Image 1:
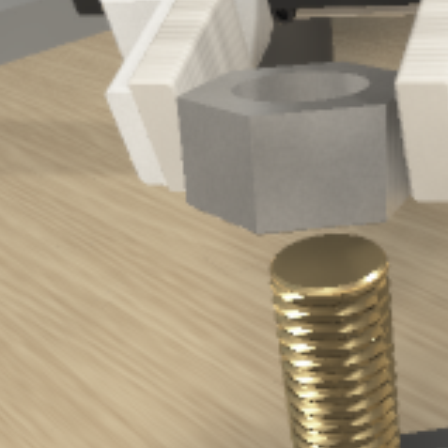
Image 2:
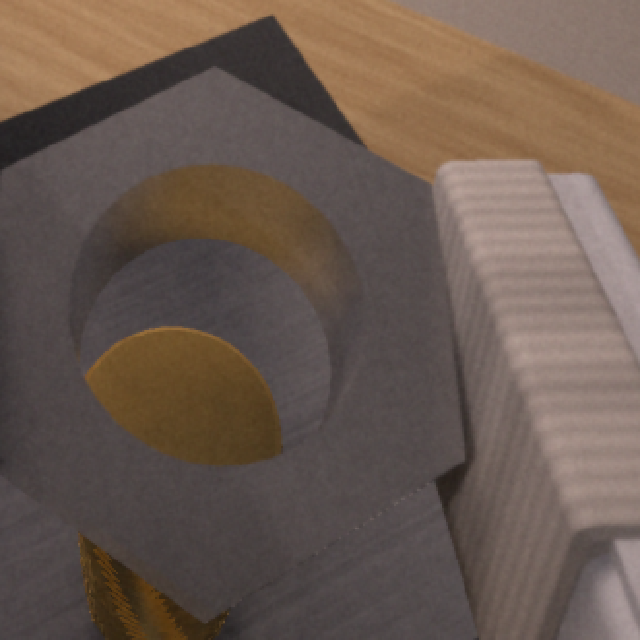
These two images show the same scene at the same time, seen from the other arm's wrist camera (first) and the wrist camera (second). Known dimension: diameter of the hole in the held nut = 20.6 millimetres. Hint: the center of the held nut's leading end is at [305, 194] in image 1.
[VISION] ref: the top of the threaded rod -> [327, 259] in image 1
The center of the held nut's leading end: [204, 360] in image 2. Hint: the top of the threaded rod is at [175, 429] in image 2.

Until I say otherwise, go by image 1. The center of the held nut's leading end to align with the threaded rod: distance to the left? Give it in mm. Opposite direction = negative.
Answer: -2.4
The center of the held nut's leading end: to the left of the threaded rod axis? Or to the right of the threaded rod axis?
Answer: Left
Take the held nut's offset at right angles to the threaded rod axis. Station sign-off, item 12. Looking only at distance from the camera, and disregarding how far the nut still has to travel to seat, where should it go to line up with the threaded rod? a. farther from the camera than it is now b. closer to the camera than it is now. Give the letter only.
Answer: a
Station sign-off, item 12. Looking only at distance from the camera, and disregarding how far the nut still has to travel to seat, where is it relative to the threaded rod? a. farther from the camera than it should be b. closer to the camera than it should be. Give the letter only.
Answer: b
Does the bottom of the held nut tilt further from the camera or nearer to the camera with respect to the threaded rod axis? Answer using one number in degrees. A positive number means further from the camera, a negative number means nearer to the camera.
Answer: -7
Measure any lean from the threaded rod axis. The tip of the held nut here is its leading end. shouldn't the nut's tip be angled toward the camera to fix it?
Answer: no
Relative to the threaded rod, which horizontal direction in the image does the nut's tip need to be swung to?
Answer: Right
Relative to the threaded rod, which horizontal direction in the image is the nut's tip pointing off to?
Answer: Left
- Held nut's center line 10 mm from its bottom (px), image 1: [302, 132]
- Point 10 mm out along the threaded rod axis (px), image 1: [322, 204]
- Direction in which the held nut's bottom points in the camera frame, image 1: [0.07, 0.91, 0.41]
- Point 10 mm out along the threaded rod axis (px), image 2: [179, 390]
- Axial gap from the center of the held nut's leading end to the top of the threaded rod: 12.3 mm
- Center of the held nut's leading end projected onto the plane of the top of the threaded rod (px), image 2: [196, 410]
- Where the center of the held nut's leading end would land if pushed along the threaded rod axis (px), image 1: [312, 263]
